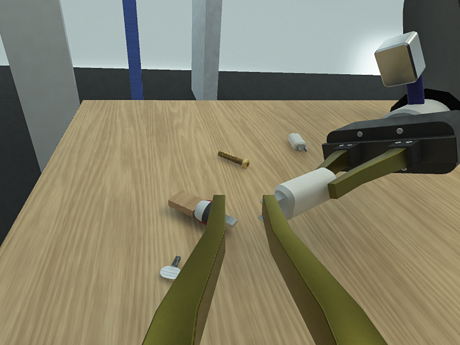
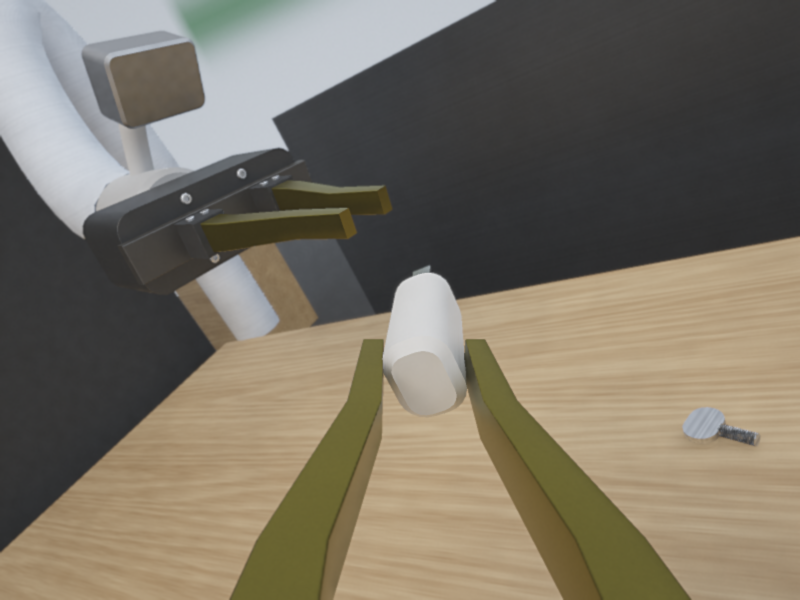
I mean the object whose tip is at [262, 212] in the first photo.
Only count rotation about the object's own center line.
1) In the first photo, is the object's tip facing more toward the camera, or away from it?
Toward
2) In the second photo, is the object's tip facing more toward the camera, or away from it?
Away
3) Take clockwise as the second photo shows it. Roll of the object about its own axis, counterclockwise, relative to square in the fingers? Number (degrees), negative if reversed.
+25
